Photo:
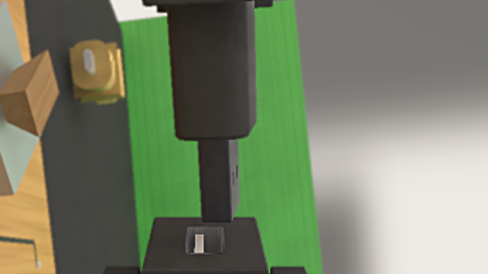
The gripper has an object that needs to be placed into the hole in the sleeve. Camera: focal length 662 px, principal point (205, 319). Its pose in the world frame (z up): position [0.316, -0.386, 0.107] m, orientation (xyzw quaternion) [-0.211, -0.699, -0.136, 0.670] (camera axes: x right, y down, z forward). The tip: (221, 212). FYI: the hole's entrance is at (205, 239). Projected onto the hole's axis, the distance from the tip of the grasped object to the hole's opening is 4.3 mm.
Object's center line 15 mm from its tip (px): (217, 110)
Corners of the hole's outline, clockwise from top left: (189, 227), (221, 227), (223, 253), (187, 253)
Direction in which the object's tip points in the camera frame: [0.05, 0.92, 0.39]
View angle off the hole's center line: 71°
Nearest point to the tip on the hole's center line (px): (205, 212)
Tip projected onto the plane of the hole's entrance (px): (221, 239)

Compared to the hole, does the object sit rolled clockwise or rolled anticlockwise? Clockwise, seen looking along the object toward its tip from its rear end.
Clockwise

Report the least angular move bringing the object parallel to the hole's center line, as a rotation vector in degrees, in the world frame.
[-3, 0, 2]

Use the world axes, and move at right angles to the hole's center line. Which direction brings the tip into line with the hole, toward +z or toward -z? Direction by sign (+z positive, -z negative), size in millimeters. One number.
-3

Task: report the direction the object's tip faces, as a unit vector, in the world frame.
[0.09, 0.99, -0.06]

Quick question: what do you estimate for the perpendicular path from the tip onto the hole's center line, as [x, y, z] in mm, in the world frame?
[0.0, -0.3, -2.5]

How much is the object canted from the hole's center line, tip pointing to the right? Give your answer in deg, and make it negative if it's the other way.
3

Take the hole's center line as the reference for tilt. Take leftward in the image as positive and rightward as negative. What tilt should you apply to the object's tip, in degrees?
3°

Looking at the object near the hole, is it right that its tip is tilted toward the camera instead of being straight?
Yes

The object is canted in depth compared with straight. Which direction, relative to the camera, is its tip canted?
Toward the camera

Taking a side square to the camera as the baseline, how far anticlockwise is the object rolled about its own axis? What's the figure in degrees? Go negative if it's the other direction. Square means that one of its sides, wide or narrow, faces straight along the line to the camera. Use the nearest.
-8
